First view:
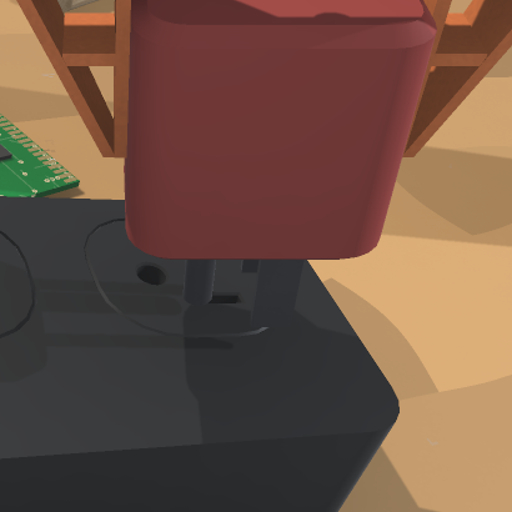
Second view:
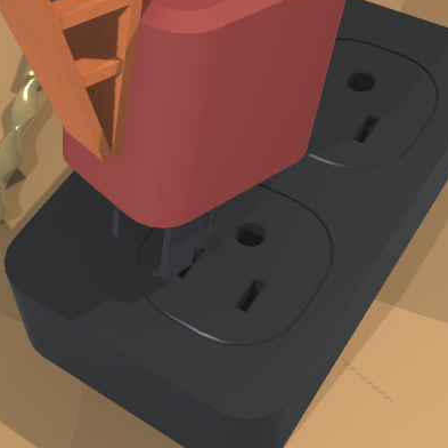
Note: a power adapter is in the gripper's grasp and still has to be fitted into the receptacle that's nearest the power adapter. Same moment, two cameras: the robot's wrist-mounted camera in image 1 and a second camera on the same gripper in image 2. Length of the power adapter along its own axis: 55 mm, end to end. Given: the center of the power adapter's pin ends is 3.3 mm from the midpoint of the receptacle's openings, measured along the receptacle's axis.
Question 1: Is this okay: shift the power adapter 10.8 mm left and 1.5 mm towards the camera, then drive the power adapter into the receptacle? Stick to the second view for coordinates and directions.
No. That move goes the wrong way. Swing the power adapter's top 7 degrees left and 12 degrees towards the camera, pivoting on its bottom. Roll it 15 degrees counterclockwise, as seen from its top. Shift the power adapter 10.8 mm right and 1.5 mm towards the camera. Then guide it straight in.
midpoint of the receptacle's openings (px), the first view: [183, 273]
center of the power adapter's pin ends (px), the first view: [233, 297]
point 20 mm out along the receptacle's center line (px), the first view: [218, 177]
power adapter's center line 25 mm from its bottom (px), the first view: [250, 174]
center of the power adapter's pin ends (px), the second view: [172, 238]
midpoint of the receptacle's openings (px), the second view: [233, 256]
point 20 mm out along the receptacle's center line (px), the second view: [237, 188]
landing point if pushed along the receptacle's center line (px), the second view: [173, 248]
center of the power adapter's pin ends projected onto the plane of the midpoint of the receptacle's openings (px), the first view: [226, 312]
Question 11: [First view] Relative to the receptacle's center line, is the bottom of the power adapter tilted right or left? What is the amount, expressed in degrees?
11 degrees right
